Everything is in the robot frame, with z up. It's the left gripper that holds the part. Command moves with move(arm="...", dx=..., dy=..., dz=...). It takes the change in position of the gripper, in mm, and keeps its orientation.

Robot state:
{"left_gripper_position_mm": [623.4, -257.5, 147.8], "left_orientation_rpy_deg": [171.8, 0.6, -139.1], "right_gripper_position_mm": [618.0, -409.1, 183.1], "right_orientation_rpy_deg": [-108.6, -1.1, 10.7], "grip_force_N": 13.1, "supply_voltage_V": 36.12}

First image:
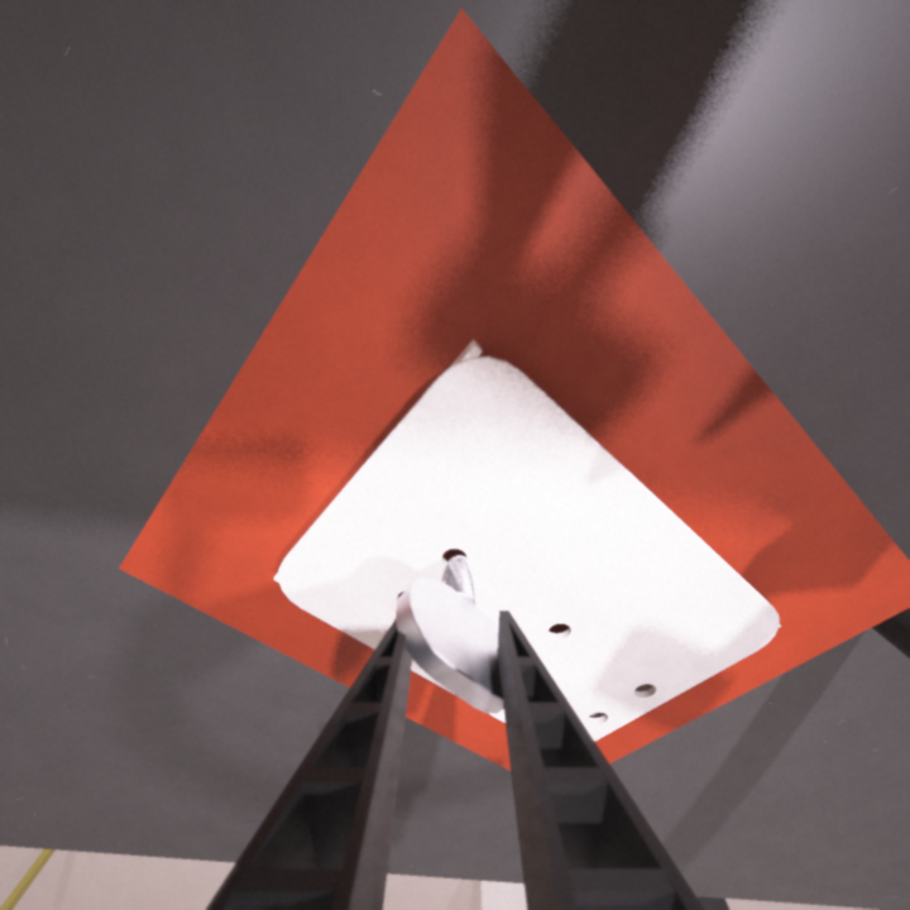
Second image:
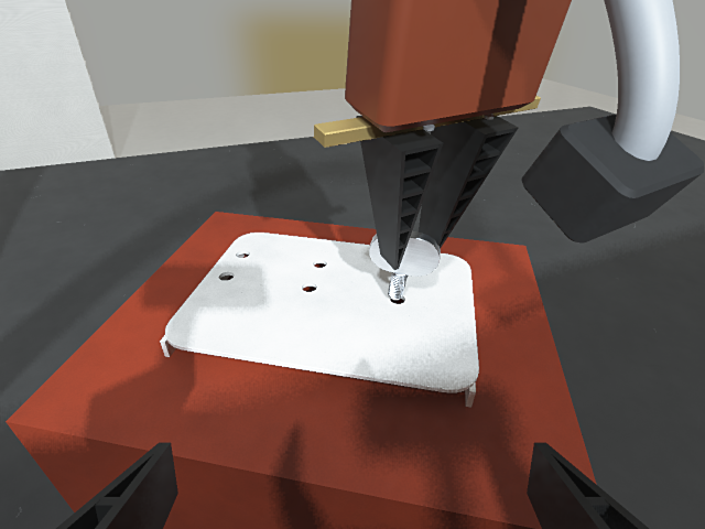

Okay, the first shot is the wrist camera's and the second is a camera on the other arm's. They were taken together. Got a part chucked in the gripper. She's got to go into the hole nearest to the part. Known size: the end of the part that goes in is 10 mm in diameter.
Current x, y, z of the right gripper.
[618.0, -409.1, 183.1]

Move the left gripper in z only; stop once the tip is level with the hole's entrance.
move(arm="left", dx=0.0, dy=0.0, dz=-4.2)

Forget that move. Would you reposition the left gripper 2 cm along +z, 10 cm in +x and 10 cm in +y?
move(arm="left", dx=100.0, dy=100.0, dz=20.0)
